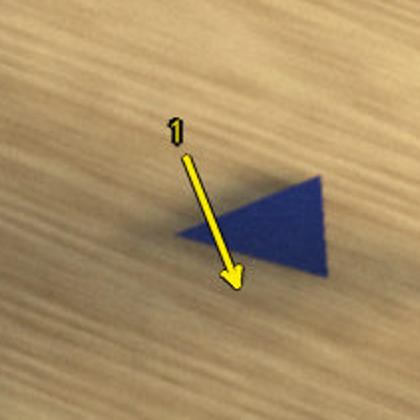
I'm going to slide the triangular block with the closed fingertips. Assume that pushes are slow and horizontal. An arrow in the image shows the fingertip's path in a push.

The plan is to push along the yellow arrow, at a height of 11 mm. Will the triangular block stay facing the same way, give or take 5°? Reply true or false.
false
